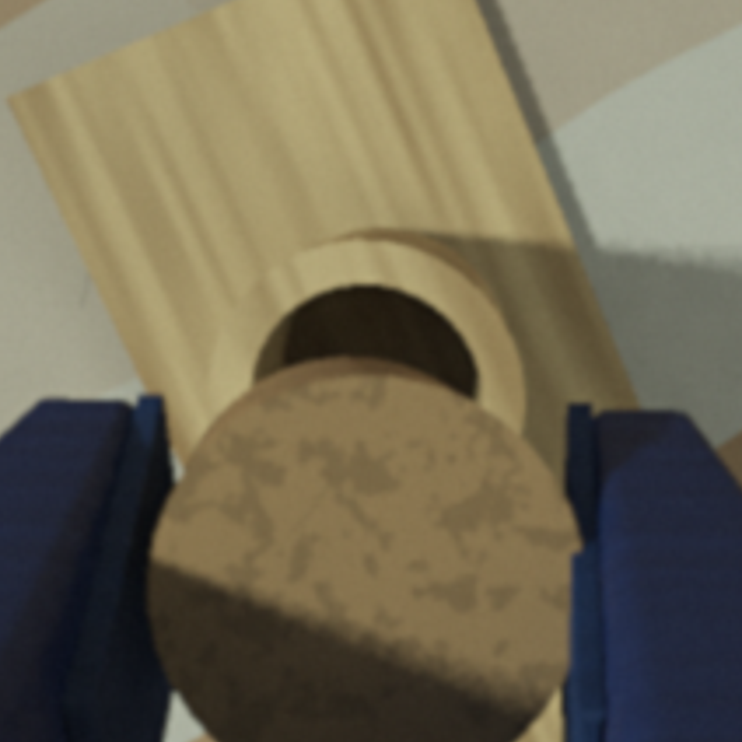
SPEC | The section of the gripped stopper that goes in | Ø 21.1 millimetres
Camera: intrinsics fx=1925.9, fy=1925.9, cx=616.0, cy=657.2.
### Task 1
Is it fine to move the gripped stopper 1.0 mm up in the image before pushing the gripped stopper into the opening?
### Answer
Not yet. Swing the gripped stopper's rear end 6 deg left, pivoting on its leading end. Then make that move, and push it straight in.
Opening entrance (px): [367, 401]
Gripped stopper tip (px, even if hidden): [338, 486]
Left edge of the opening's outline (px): [250, 402]
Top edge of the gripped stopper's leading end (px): [334, 363]
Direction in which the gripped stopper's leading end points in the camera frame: [-0.18, -0.23, 0.96]
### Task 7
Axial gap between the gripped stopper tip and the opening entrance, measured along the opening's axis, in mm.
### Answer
Hard to tell from nearly end-on: about 33 to 52 mm. A look from the side would settle it.
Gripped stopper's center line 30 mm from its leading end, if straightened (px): [309, 569]
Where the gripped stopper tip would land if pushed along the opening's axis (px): [365, 412]
